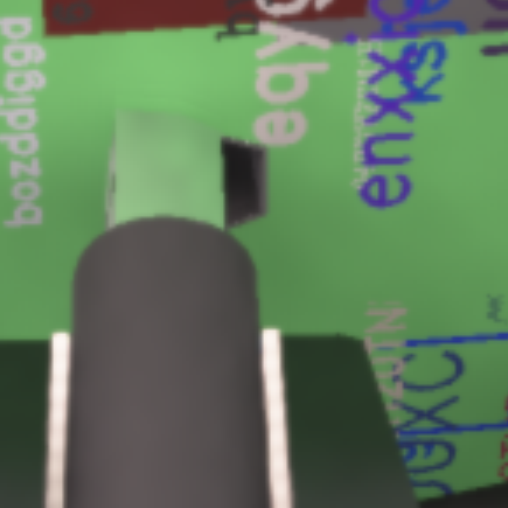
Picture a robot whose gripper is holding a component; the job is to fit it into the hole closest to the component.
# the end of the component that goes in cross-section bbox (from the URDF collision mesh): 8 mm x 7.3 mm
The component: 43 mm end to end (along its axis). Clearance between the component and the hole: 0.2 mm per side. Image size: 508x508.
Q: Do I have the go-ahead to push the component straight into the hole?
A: No. Swing the component's tail end 4 degrees right, pivoting on its tip. Twist it 7 degrees counterclockwise, as seen from its tail end. Move the component 2.8 mm right and 3.8 mm to the far side. Then push it straight in.
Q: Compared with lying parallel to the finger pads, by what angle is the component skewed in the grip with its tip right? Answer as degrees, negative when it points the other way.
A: 0
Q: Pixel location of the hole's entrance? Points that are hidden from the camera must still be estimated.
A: [207, 185]
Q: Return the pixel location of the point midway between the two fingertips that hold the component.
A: [166, 366]
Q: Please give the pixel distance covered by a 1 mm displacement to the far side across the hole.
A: 10.6
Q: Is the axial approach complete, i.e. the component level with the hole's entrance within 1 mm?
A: yes
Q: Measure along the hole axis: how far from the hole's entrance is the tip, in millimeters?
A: 0.4 mm
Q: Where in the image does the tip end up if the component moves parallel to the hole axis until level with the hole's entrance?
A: [162, 150]
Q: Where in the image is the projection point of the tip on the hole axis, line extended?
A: [207, 189]
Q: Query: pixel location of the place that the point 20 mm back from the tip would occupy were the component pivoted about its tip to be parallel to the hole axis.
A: [190, 368]
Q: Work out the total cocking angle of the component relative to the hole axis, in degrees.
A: 4
